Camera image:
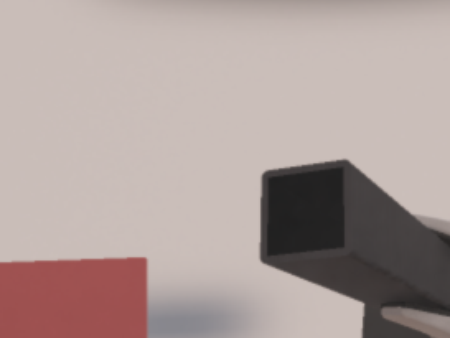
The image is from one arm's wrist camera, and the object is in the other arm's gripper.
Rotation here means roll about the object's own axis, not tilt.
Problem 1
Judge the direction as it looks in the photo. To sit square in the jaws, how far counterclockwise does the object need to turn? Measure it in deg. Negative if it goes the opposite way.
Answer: -6

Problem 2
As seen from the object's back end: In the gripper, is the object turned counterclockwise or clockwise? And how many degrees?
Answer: 6 deg clockwise

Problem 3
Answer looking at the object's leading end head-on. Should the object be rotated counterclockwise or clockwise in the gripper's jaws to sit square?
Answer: Clockwise
